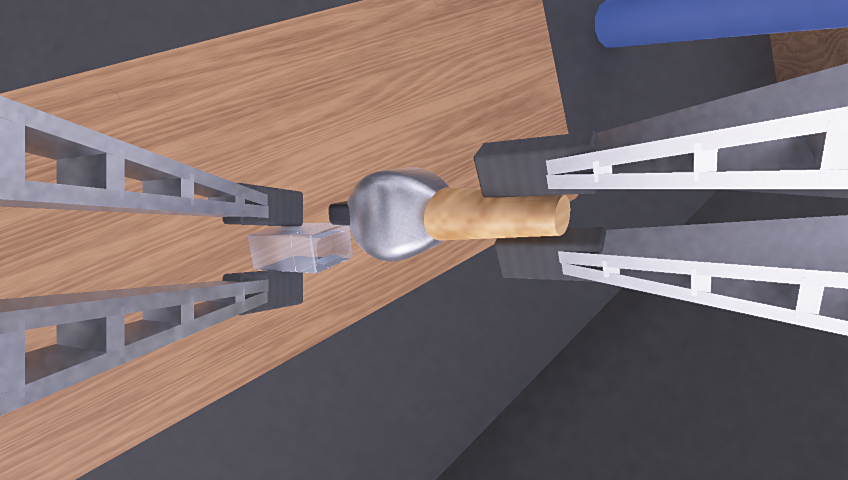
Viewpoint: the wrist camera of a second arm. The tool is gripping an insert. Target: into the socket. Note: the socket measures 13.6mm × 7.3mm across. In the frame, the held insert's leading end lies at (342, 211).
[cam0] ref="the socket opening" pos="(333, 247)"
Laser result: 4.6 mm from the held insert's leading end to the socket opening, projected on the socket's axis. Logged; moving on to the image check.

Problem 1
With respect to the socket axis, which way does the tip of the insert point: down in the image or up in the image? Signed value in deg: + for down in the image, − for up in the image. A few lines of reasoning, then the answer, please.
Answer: Tip at (342, 211)
50 mm back along its center line: (523, 214)
If it were straight, that would be at (523, 208)
The difference has a component of 6.3 px down in the image
At about 4.56 px/mm, that's 6.3 / 4.56 = 1.4 mm
Its tail end leans asin(1.4 / 50) = 2° that way, so its tip points up in the image
Final answer: -2
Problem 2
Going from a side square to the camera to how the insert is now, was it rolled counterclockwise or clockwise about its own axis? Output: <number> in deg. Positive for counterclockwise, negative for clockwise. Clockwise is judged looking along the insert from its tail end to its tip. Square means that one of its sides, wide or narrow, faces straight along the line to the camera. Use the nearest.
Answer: 9
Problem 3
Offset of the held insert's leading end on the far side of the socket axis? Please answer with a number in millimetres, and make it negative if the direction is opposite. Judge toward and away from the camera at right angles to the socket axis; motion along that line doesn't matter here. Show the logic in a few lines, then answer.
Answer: Tip at (342, 211), socket at (333, 247)
Gap along the axis ≈ 4.6 mm
Pushed straight in, it lands at (329, 212)
Its miss has a component of 4.4 px toward the camera
Scale that way ≈ 2.36 px/mm
Offset = 4.4 / 2.36 = 1.9 mm
Final answer: -1.9
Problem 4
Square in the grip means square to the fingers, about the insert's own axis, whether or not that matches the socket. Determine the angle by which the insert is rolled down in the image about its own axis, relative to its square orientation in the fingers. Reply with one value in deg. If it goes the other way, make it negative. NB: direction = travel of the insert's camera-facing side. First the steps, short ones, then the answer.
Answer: Across its tip, its midline runs from (341, 201) to (343, 221)
Square in the fingers, that would run from (339, 203) to (345, 220)
So it's rolled about 23° up in the image
Final answer: -23
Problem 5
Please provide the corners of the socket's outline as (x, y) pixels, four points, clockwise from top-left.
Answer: (315, 240), (346, 229), (350, 253), (319, 266)
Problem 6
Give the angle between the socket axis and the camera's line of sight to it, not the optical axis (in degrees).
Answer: 50
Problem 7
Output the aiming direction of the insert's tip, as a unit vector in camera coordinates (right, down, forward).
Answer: [-0.88, -0.04, 0.47]
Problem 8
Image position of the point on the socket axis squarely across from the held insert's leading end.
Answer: (346, 247)
